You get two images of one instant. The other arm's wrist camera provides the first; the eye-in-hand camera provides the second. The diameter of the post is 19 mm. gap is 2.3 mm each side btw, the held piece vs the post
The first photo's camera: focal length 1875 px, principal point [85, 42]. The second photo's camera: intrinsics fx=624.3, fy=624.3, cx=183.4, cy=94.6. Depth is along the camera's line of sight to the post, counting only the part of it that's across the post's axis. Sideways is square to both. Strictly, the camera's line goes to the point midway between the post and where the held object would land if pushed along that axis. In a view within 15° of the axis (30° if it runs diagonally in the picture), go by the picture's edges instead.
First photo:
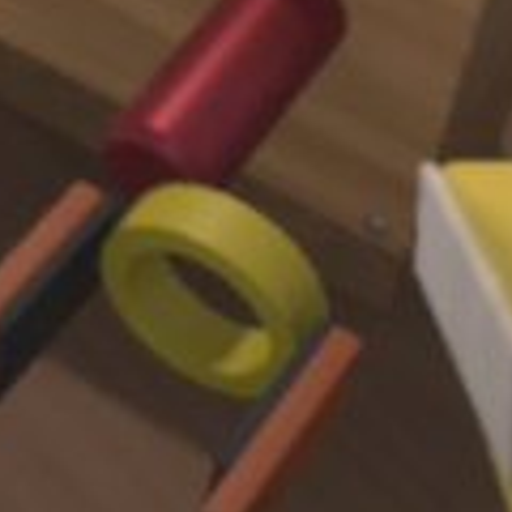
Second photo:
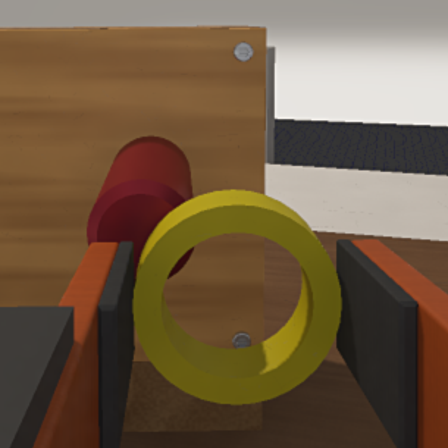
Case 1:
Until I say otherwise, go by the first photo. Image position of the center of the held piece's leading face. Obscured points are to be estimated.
[229, 270]
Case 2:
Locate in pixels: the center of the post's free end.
[148, 180]
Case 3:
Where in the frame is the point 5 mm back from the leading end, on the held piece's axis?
[211, 293]
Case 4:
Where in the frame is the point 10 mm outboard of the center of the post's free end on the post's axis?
[110, 227]
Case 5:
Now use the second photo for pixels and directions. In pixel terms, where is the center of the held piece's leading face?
[232, 282]
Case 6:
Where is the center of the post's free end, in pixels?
[141, 236]
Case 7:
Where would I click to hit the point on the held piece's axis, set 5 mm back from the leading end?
[234, 295]
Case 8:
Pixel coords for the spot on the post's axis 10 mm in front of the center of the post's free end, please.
[137, 259]
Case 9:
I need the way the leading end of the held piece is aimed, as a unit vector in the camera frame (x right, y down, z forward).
[-0.01, -0.11, 0.99]
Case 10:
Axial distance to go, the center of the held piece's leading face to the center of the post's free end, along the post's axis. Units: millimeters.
1 mm
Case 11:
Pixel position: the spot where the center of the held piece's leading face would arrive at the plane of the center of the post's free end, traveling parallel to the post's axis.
[231, 279]
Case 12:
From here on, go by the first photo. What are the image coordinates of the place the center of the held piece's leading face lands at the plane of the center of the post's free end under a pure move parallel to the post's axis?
[234, 263]
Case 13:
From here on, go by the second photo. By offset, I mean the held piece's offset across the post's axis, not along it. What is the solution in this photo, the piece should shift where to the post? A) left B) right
A
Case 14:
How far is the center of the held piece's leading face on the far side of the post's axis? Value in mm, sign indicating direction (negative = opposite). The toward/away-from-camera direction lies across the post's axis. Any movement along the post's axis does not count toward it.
8
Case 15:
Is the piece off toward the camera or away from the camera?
away from the camera
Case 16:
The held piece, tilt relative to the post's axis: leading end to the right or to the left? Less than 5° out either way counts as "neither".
neither
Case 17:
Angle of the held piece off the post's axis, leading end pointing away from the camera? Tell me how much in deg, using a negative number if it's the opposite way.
0
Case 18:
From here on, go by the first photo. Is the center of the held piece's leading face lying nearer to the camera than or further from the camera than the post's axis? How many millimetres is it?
3 mm further
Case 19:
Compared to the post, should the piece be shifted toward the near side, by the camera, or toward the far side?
Toward the near side, 3 mm.
